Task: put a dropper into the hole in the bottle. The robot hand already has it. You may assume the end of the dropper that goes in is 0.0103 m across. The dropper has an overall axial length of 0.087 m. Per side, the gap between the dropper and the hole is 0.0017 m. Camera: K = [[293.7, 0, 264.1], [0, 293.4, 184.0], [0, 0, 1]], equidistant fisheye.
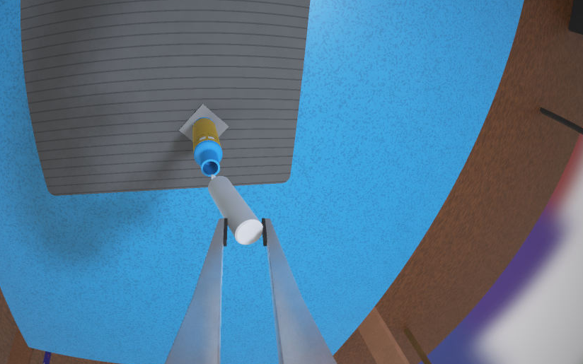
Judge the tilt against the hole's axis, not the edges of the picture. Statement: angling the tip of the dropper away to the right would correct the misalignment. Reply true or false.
true
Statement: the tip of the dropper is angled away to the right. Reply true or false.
false
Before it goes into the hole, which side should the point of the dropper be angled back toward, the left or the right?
It should be angled back toward the right.
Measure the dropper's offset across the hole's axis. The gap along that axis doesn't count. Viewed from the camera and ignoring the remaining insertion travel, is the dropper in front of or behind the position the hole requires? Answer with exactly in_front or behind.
in_front
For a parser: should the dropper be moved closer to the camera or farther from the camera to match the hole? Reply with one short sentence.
It should be moved farther from the camera.
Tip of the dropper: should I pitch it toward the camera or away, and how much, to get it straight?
Toward, 3°
